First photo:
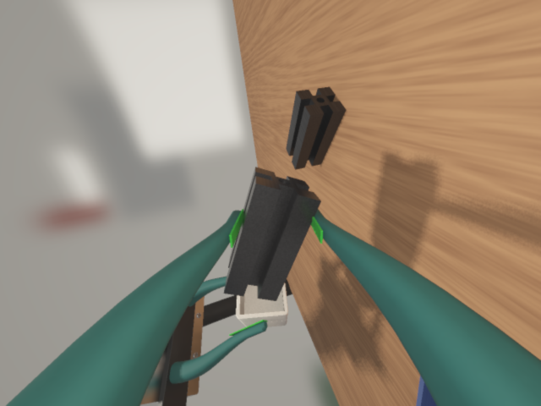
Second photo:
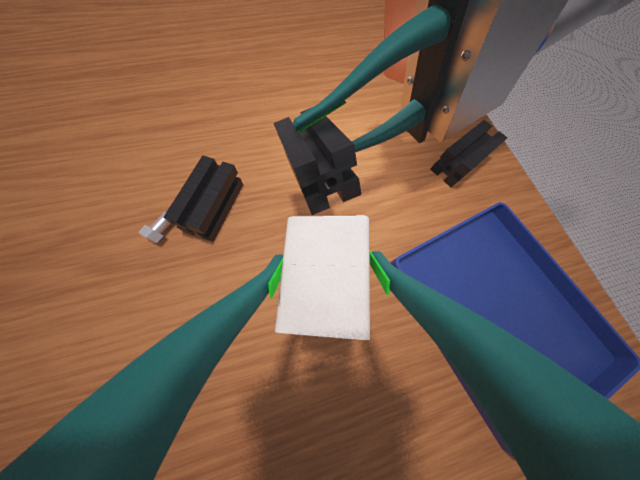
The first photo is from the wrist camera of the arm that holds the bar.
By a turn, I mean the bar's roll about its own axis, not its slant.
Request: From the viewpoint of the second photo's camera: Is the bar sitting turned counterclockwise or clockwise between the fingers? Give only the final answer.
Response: clockwise
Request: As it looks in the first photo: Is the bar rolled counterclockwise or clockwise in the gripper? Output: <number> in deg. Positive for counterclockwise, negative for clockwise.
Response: 5
